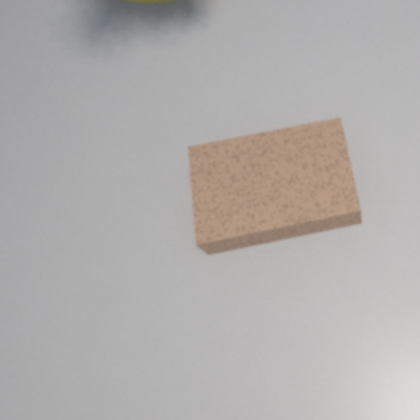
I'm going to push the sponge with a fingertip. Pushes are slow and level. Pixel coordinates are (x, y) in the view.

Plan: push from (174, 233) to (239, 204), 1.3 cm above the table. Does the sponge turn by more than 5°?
No.
